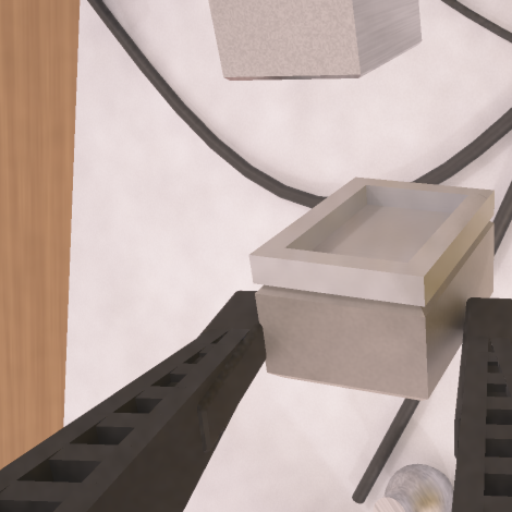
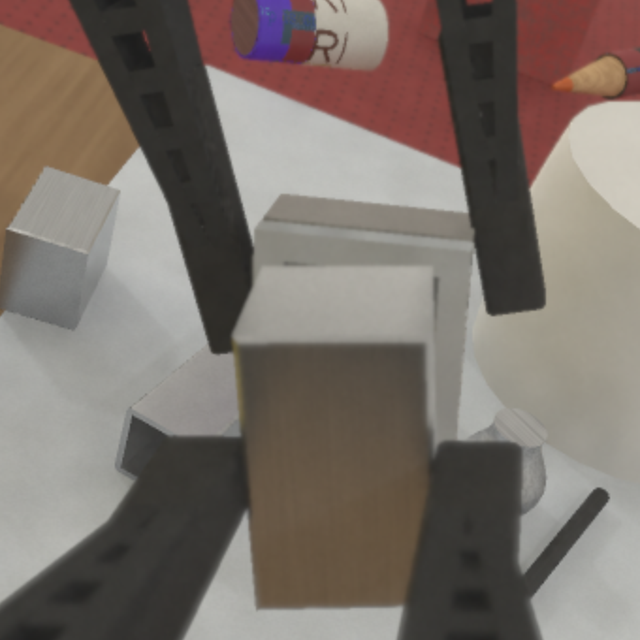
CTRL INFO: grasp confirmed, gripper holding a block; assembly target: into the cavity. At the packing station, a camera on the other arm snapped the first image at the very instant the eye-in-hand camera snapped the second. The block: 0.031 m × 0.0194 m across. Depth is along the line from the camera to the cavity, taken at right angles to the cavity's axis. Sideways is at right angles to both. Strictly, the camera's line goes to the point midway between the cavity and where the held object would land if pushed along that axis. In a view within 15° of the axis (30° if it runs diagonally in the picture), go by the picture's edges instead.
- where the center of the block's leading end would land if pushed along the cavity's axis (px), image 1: (348, 237)
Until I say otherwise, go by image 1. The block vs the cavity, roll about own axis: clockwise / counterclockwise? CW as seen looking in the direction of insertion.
counterclockwise
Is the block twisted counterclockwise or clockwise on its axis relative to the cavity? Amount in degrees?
counterclockwise, 5 degrees
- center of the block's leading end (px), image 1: (333, 61)
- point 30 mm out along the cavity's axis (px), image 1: (373, 41)
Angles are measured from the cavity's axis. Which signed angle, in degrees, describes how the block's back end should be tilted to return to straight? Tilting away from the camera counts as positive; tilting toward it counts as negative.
-2°
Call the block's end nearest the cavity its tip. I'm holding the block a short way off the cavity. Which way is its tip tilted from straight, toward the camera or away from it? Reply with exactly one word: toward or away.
toward
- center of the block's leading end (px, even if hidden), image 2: (353, 391)
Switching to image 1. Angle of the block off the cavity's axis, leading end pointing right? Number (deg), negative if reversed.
3
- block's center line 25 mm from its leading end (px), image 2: (339, 480)
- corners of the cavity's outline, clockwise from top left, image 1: (284, 247), (365, 185), (468, 194), (407, 262)
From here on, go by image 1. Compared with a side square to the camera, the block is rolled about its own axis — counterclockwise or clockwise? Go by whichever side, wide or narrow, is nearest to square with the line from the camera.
clockwise
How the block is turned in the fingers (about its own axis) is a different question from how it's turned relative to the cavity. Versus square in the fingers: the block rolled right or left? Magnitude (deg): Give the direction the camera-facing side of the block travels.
0 degrees
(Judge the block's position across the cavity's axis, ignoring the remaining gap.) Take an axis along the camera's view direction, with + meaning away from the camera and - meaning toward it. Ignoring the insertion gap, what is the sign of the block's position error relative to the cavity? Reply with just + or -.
-
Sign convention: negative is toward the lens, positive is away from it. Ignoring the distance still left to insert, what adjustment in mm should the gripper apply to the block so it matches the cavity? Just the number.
8
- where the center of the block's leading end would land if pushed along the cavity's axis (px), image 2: (377, 319)
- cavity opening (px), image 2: (356, 381)
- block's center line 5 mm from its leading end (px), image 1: (328, 25)
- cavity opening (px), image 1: (384, 219)
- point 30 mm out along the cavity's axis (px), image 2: (328, 467)
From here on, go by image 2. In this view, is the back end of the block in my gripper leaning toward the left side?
No
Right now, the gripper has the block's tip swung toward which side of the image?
Left
